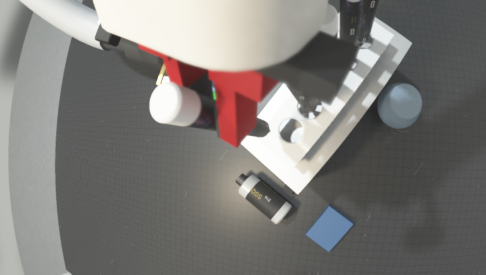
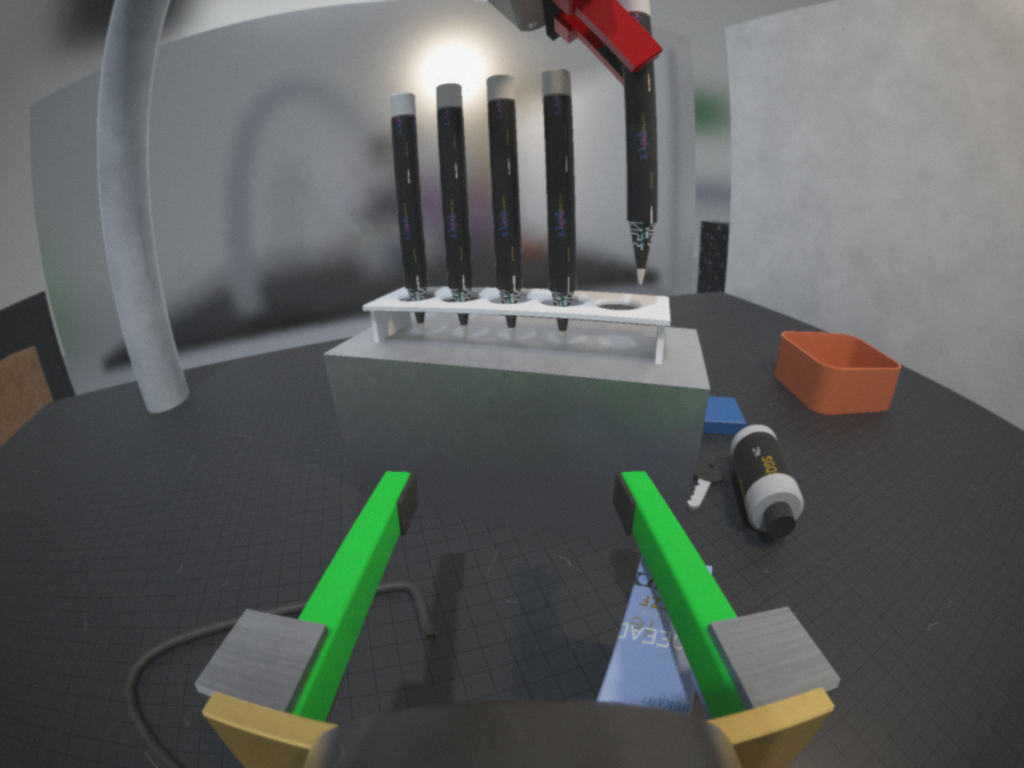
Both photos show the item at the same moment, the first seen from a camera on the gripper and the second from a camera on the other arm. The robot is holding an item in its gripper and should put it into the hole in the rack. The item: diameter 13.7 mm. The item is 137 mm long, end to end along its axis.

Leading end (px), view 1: (270,131)
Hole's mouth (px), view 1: (290,130)
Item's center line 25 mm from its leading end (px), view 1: (261,128)
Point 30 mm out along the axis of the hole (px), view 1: (284,127)
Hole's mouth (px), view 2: (617,304)
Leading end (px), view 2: (640,283)
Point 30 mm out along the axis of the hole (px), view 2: (618,243)
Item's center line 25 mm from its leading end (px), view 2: (641,228)
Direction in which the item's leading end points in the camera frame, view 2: [0.04, 0.91, 0.42]
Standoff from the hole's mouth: 13.2 mm
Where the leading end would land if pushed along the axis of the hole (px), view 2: (639,311)
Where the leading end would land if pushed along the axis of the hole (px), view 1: (273,132)

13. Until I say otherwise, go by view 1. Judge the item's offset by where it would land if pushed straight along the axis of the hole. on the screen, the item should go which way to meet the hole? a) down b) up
b

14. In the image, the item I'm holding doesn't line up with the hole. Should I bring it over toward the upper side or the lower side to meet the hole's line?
upper

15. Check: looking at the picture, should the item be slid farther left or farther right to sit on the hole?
Farther right

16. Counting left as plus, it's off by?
15.6 mm
